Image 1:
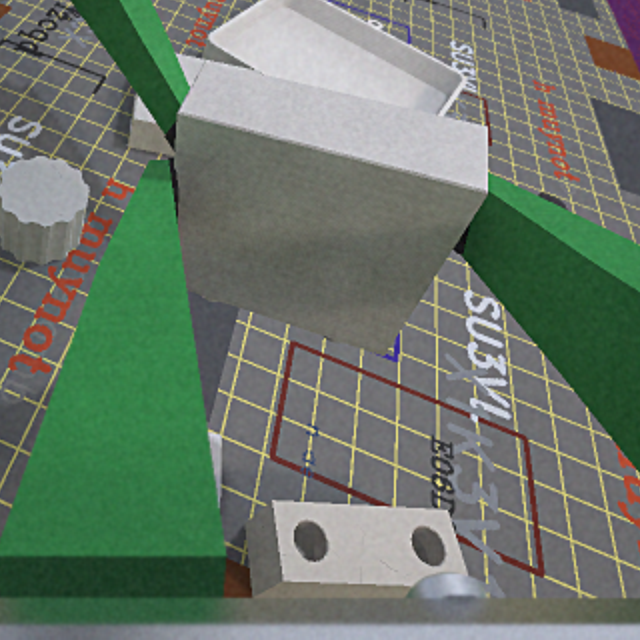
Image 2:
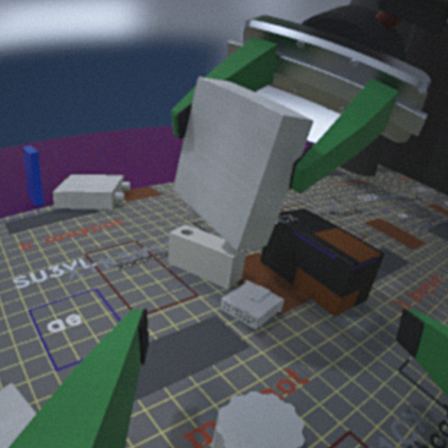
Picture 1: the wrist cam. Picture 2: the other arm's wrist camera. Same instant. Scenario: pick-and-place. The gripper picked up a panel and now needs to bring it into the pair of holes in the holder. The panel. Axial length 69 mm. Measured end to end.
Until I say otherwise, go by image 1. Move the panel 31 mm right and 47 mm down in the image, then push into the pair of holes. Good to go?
Not yet. Swing the panel's rear end 10.3° right, pivoting on its tip. Twist it 21.4° counterclockwise, as seen from its rear end. Then make that move, and guide it straight in.
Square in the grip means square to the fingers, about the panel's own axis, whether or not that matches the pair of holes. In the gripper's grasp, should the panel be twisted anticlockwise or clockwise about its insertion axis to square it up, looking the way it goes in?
Anticlockwise
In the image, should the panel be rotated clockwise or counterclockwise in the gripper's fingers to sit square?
counterclockwise
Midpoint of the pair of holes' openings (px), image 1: (370, 543)
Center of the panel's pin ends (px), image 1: (272, 308)
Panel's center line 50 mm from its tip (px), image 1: (310, 186)
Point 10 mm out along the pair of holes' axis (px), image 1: (388, 534)
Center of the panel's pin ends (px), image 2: (212, 231)
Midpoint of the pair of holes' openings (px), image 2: (207, 239)
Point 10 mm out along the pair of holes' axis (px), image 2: (208, 226)
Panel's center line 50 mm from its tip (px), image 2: (239, 136)
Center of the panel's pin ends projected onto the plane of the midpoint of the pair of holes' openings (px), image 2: (206, 286)
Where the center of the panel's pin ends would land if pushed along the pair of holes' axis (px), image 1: (237, 362)
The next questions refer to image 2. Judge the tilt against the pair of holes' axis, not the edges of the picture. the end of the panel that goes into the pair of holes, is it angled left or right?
left
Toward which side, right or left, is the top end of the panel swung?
right
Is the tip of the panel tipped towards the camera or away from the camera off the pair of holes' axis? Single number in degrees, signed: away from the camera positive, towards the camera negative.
5.3
